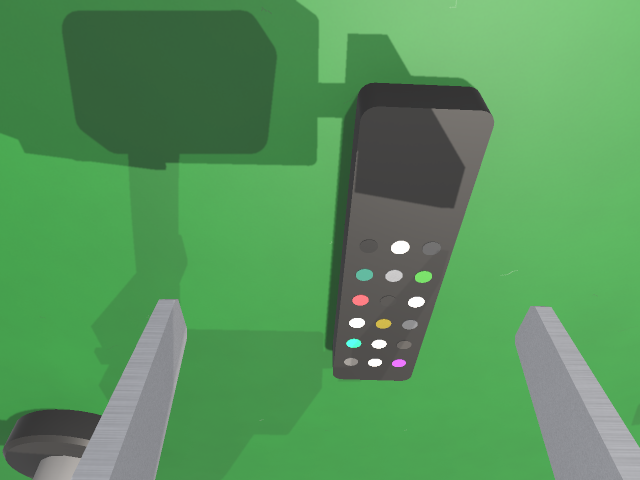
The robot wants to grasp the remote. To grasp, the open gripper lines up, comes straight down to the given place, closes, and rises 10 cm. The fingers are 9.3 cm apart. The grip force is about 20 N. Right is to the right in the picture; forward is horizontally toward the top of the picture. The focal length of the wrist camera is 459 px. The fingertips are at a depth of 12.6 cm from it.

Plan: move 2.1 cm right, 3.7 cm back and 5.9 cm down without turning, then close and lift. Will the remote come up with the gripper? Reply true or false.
true

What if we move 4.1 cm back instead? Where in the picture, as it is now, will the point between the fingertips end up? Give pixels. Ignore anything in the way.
(346, 393)

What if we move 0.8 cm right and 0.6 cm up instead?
(384, 337)

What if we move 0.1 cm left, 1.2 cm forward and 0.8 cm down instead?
(348, 266)

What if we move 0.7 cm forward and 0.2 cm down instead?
(354, 295)

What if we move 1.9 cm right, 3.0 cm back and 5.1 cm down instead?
(391, 262)

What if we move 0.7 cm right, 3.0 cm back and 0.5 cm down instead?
(368, 362)

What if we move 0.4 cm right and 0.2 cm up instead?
(368, 323)
